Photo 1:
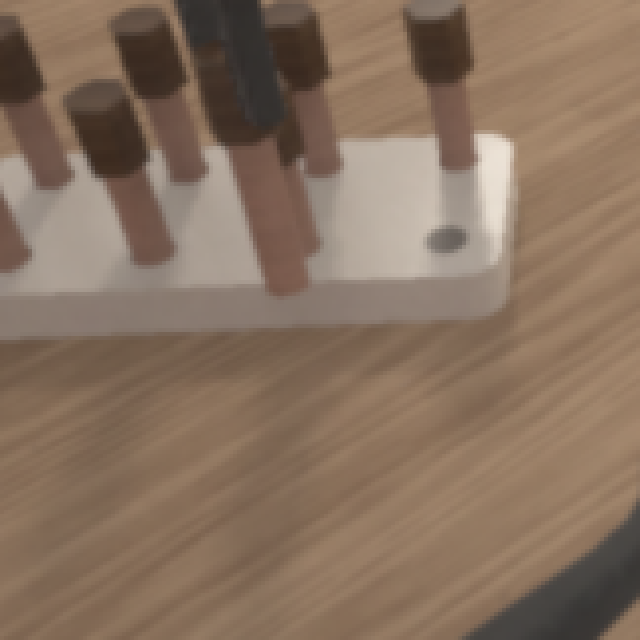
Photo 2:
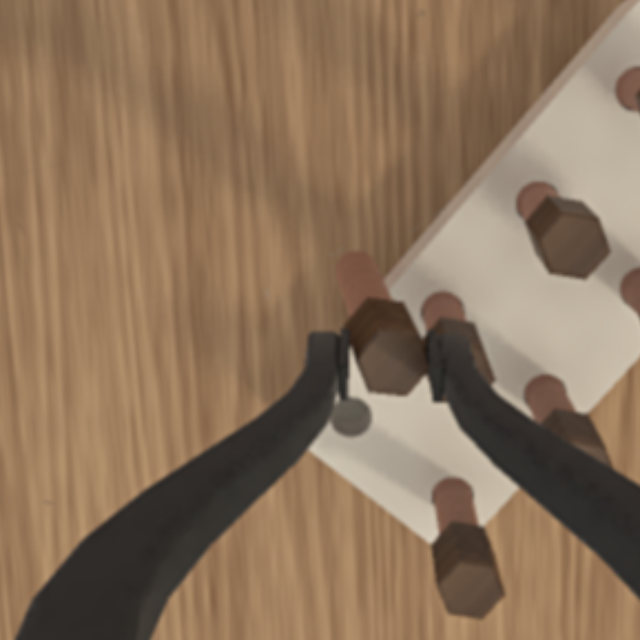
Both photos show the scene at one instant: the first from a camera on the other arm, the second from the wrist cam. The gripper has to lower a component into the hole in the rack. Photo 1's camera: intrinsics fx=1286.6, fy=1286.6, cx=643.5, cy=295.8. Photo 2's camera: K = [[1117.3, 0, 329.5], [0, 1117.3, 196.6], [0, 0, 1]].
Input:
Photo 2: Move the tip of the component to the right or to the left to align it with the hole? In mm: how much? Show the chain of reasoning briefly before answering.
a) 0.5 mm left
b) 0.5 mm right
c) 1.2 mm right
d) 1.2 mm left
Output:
Tip at [356, 271], hole at [350, 417]
Gap along the axis ≈ 7.2 mm
Pushed straight in, it lands at [356, 262]
Its miss has a component of 5.8 px to the right
Scale that way ≈ 4.66 px/mm
Offset = 5.8 / 4.66 = 1.2 mm
So: d
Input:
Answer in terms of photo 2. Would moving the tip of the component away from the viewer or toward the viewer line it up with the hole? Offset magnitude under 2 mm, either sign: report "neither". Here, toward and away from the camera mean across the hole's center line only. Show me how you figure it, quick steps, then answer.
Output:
Photo 2: tip at [356, 271], hole at [350, 417]
Photo 1: tip at [288, 285], hole at [446, 239]
Let g be the gap along the axis, d the offset away from photo 2's camera, and s the offset to the right in photo 2
s ≈ 1.2 mm
In photo 2 it looks -29.5 mm out along the axis: 0.38 g + 0.93 d - 0.01 s = -29.5
In photo 1 it looks -3.4 mm out along the axis: 0.79 g + 0.28 d + 0.54 s = -3.4
Solving: g = 7.1 mm, d = -34.6 mm
So: Away
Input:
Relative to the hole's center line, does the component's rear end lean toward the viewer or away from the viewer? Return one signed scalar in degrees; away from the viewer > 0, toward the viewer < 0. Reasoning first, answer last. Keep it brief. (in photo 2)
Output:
Tip at [356, 271]
30 mm back along its center line: [377, 323]
If it were straight, that would be at [356, 313]
The difference has a component of 10.2 px away from the viewer
At about 5.36 px/mm, that's 10.2 / 5.36 = 1.9 mm
Its rear end leans asin(1.9 / 30) = 4° that way, so its tip points toward the viewer
So: 4
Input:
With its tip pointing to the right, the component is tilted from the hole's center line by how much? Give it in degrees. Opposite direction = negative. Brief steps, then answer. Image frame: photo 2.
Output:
Tip at [356, 271]
30 mm back along its center line: [377, 323]
If it were straight, that would be at [356, 313]
The difference has a component of 20.7 px to the right
At about 5.58 px/mm, that's 20.7 / 5.58 = 3.7 mm
Its rear end leans asin(3.7 / 30) = 7° that way, so its tip points to the left
So: -7
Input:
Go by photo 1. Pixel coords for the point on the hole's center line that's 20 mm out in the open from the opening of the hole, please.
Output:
[431, 161]
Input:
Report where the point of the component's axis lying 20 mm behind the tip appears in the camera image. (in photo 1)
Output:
[263, 194]
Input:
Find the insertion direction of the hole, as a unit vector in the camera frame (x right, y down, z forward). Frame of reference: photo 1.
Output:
[0.04, 0.75, 0.65]
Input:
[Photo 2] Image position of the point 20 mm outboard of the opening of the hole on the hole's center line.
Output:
[350, 455]
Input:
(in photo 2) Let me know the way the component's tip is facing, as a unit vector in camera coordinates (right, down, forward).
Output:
[-0.11, -0.25, 0.96]
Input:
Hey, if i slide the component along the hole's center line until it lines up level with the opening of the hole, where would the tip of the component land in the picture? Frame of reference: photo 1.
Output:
[296, 312]
